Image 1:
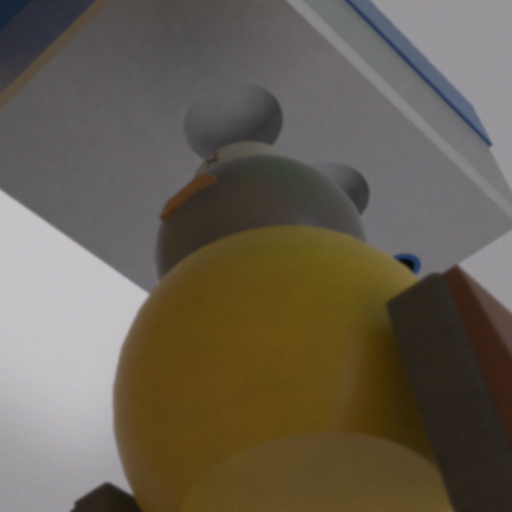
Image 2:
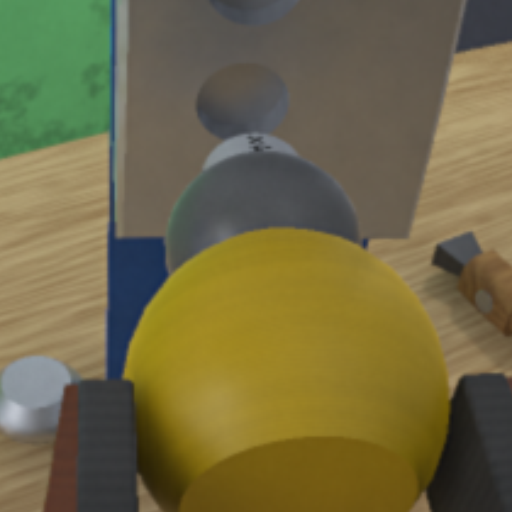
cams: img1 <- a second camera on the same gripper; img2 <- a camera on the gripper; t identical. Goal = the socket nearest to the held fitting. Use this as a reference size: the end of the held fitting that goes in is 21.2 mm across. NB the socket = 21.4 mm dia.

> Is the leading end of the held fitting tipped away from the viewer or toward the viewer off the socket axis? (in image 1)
away
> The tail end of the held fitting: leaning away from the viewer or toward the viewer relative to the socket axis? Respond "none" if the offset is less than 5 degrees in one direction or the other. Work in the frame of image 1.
none
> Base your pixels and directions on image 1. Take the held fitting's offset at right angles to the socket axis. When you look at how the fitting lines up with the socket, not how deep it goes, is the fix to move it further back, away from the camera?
Yes
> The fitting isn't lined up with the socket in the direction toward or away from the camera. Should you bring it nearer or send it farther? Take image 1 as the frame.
Farther
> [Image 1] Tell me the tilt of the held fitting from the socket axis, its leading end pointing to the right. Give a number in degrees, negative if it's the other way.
0
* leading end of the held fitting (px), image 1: (244, 185)
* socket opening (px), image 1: (233, 124)
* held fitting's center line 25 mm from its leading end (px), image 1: (260, 264)
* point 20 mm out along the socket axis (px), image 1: (244, 180)
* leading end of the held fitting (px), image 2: (251, 172)
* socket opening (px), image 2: (242, 103)
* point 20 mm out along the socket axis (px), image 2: (254, 153)
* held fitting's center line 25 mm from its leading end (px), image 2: (264, 254)
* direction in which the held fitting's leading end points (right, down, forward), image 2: [0.03, -0.70, 0.71]
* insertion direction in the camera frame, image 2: [0.00, -0.67, 0.74]
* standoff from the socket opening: 24.2 mm
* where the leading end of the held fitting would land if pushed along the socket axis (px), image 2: (237, 110)
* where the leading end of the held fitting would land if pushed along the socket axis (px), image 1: (230, 116)
